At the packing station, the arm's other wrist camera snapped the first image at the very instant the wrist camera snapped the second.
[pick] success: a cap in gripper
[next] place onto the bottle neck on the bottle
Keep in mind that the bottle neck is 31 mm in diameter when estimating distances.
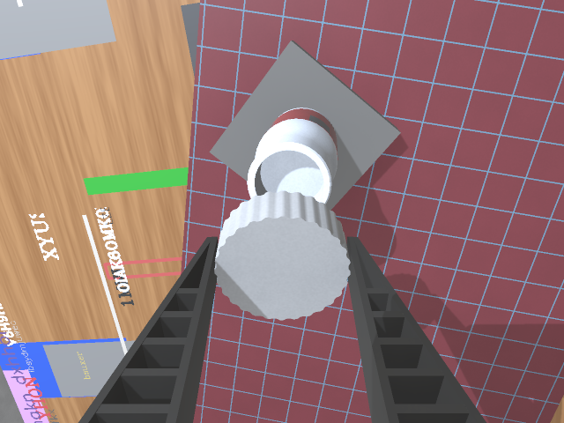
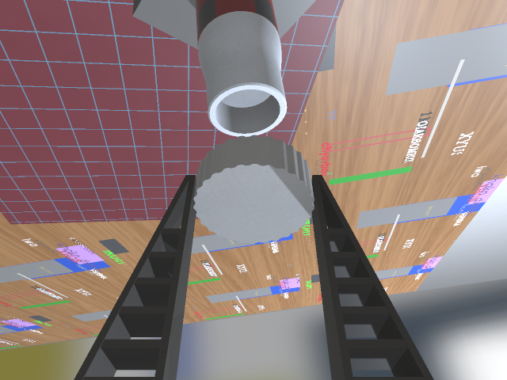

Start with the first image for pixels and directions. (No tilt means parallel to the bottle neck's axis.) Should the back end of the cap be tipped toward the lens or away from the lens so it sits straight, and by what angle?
Toward the lens, 10.9°
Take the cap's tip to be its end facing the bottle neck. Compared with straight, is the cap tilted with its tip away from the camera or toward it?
It's tilted with its tip toward the camera.
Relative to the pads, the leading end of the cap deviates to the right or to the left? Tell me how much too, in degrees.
0.0 degrees
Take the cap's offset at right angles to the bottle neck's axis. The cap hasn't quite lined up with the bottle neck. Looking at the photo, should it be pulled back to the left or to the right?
It should be pulled back to the left.
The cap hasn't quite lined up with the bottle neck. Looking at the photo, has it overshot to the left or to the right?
It has overshot to the right.
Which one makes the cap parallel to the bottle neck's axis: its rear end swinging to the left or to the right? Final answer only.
Left
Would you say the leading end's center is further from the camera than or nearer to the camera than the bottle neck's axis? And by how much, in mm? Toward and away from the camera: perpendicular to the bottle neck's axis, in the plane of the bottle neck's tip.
Further, 7.0 mm
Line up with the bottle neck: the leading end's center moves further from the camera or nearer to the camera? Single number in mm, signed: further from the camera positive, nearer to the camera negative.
-7.0
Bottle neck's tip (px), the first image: (288, 184)
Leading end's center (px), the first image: (282, 244)
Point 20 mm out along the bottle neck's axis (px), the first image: (283, 202)
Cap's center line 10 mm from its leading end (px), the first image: (282, 266)
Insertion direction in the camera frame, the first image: [0.11, -0.35, 0.93]
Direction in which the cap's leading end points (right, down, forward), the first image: [0.00, -0.55, 0.84]
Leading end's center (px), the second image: (253, 179)
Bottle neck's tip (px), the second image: (247, 113)
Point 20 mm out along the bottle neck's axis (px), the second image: (253, 154)
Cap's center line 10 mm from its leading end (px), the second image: (253, 201)
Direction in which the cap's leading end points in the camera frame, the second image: [0.00, -0.72, 0.69]
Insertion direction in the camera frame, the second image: [-0.11, -0.85, 0.51]
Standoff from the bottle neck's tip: 35.3 mm
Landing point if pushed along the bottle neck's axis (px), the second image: (243, 99)
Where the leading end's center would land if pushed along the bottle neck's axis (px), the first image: (292, 204)
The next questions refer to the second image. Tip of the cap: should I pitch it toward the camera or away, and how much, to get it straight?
Toward, 13.2°
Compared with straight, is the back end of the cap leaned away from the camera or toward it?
Toward the camera
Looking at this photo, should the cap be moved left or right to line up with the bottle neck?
It should be moved right.
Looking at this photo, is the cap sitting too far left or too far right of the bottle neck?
It's sitting too far left.
